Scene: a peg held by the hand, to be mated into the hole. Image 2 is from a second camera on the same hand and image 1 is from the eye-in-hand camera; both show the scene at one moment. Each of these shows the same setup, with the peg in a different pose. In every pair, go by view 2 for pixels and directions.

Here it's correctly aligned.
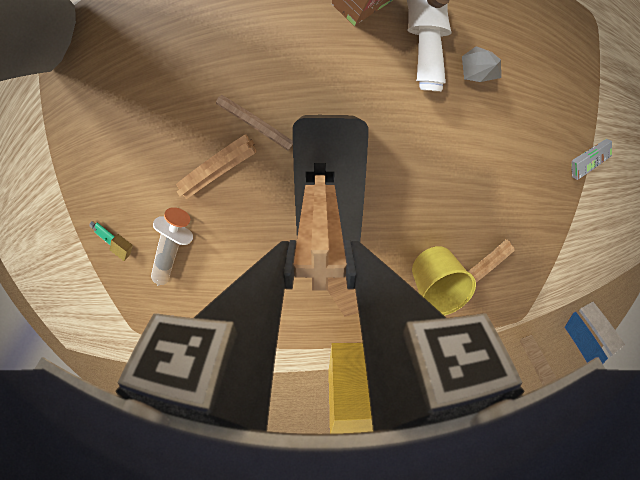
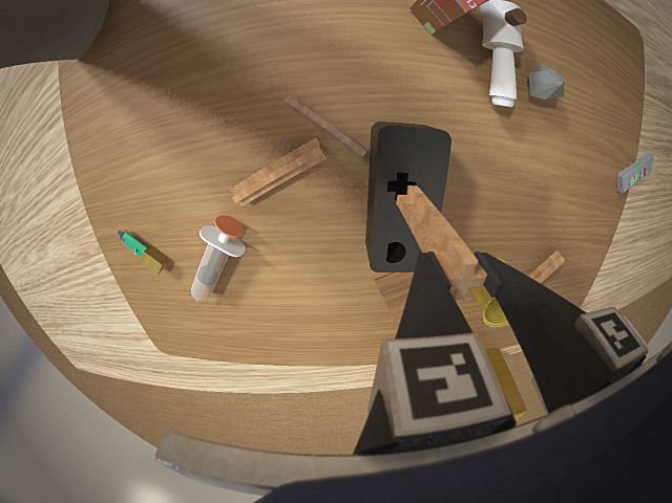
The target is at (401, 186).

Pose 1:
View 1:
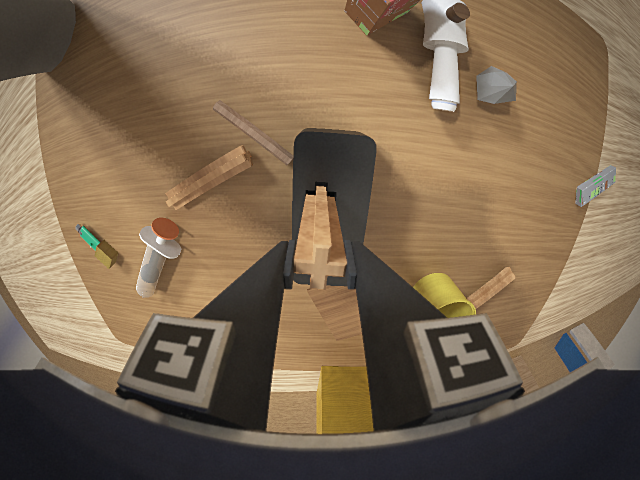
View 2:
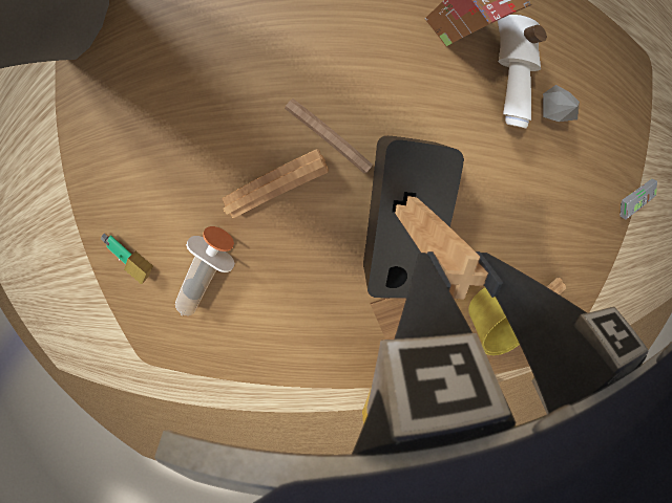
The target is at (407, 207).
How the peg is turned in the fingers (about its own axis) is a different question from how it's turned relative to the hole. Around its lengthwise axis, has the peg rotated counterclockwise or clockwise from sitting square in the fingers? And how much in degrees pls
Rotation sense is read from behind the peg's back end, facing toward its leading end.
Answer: Clockwise, 6°
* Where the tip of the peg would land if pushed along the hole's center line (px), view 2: (407, 207)

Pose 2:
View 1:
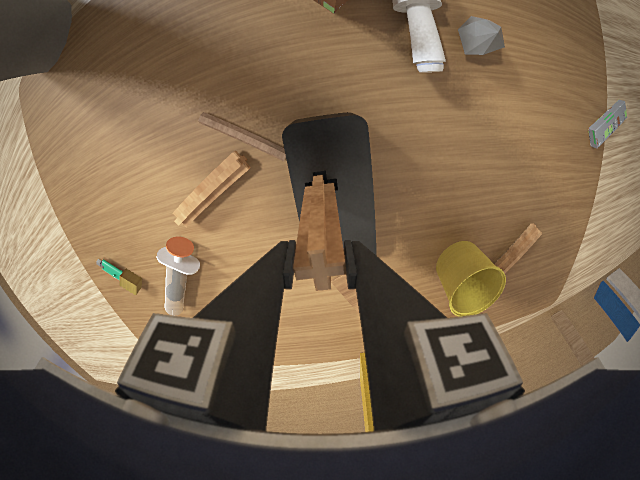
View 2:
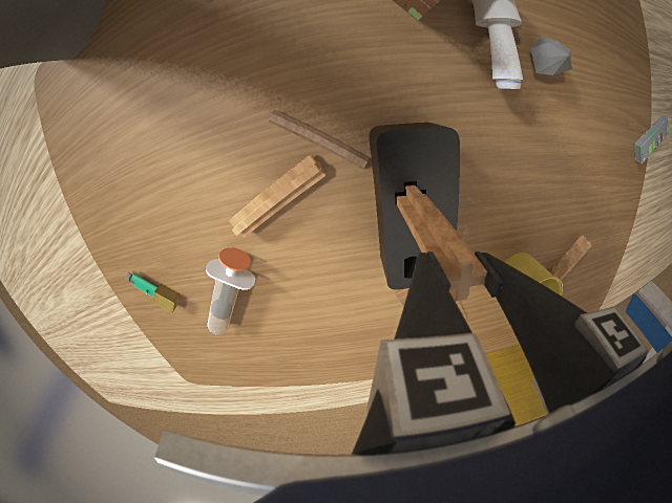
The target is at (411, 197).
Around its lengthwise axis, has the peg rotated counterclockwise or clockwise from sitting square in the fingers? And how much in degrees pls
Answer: Counterclockwise, 9°
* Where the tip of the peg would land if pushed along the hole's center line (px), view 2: (409, 197)

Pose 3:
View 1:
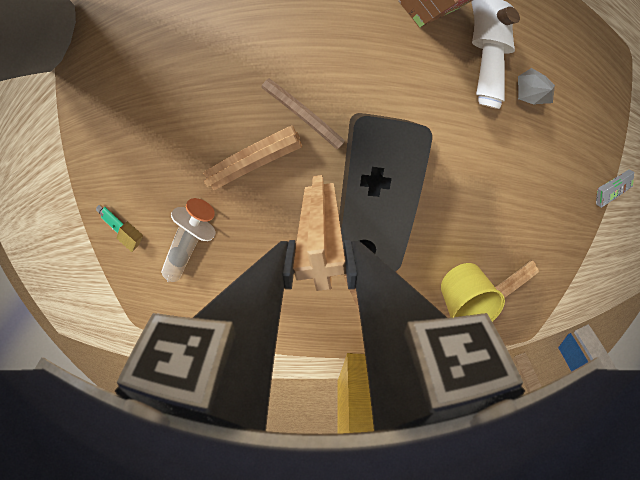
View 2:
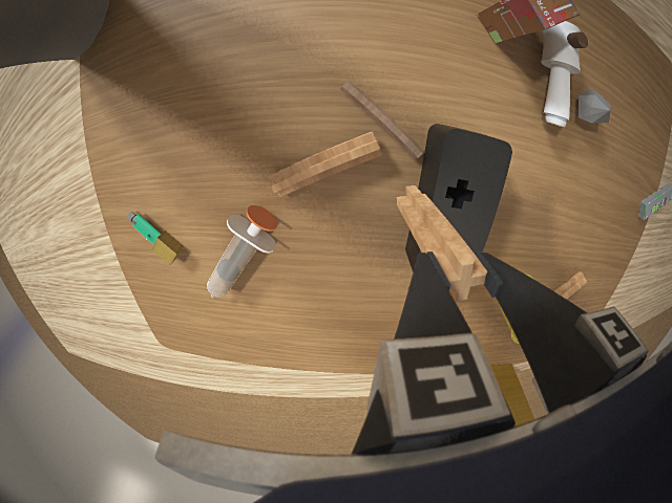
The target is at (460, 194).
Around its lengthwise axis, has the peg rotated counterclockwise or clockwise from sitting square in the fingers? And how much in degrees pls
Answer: Counterclockwise, 10°
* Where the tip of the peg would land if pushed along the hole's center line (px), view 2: (407, 194)

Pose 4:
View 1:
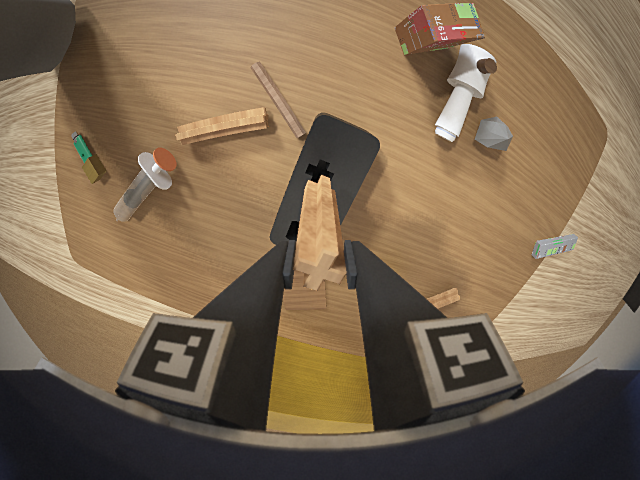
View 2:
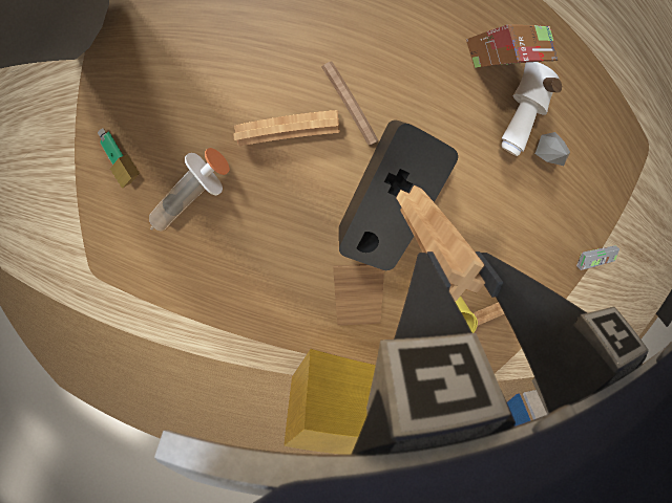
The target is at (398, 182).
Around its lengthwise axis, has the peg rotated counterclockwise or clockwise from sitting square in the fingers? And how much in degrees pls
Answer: Clockwise, 23°
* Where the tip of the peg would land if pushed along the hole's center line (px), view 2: (398, 182)
